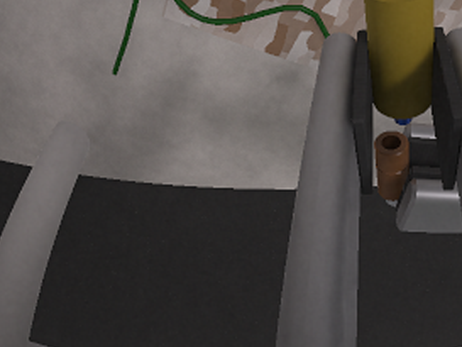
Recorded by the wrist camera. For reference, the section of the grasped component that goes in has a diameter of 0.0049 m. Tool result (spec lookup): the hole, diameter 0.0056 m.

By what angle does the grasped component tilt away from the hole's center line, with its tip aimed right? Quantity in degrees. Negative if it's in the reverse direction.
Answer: 1

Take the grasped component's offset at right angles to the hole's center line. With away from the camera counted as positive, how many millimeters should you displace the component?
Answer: 1.8 mm

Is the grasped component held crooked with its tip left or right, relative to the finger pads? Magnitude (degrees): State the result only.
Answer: 1° right
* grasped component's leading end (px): (403, 118)
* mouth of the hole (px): (391, 142)
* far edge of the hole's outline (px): (391, 135)
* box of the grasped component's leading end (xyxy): [393, 112, 412, 125]
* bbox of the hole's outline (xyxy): [381, 135, 401, 149]
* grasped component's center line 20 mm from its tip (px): (401, 57)
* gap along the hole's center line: 11.3 mm
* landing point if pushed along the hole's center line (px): (403, 146)
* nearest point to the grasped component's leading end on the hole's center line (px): (390, 114)
